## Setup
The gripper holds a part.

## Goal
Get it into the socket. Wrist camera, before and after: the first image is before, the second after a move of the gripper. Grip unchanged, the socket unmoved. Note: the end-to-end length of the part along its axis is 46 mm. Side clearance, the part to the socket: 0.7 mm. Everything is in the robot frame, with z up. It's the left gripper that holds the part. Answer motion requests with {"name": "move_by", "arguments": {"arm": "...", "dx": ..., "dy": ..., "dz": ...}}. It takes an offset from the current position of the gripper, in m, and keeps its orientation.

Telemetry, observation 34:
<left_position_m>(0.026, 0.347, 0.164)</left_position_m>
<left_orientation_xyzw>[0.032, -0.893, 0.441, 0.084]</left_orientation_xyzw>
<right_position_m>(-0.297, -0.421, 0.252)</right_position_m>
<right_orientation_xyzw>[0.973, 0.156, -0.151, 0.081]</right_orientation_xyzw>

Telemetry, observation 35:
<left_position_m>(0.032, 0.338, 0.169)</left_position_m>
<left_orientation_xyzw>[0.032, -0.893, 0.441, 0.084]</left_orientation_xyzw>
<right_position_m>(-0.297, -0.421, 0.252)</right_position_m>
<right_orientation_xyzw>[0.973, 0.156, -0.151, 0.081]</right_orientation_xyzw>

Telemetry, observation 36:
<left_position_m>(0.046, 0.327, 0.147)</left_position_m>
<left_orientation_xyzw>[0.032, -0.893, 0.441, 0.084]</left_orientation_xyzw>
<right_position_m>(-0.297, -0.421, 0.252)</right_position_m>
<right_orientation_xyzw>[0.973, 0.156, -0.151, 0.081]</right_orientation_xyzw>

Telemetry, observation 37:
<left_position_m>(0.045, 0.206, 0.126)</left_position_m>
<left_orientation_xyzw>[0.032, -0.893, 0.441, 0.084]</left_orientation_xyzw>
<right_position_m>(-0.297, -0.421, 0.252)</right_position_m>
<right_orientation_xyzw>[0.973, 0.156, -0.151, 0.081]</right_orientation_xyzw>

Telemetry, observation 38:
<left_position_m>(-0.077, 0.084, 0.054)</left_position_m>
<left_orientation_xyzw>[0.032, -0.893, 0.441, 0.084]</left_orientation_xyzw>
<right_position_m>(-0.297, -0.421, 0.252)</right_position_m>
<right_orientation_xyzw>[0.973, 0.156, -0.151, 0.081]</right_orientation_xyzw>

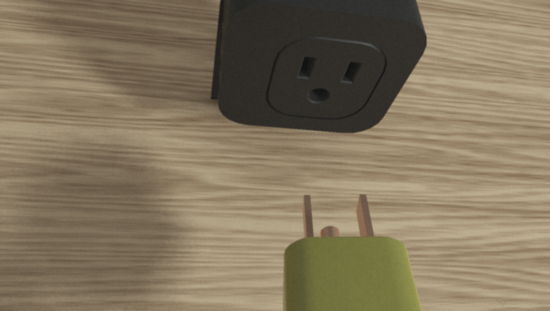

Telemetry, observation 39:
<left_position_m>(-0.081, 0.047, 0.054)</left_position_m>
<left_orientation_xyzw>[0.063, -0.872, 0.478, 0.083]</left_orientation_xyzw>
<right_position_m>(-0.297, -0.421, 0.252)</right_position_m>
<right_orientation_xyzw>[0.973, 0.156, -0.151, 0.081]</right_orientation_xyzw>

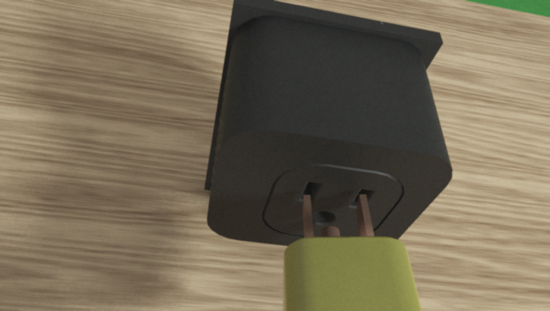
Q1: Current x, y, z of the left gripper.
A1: (-0.081, 0.047, 0.054)
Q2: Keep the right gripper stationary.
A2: {"name": "move_by", "arguments": {"arm": "right", "dx": 0.000, "dy": 0.000, "dz": 0.000}}
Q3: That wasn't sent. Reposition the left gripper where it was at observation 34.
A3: {"name": "move_by", "arguments": {"arm": "left", "dx": 0.107, "dy": 0.300, "dz": 0.110}}
